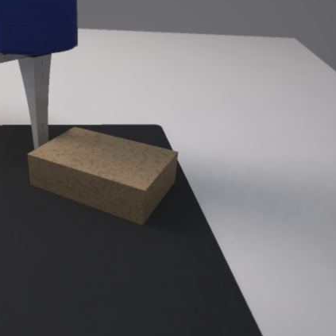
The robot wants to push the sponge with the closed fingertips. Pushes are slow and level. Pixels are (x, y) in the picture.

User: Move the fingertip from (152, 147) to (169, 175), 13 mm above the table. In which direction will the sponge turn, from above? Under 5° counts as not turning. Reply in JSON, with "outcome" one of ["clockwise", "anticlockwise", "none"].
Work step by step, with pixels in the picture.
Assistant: In the picture, it goes mostly down.
The center of mass is at (103, 168).
The push's line passes right of the center of mass.
Pushing down, right of the center of mass, turns it clockwise.
Answer: {"outcome": "clockwise"}
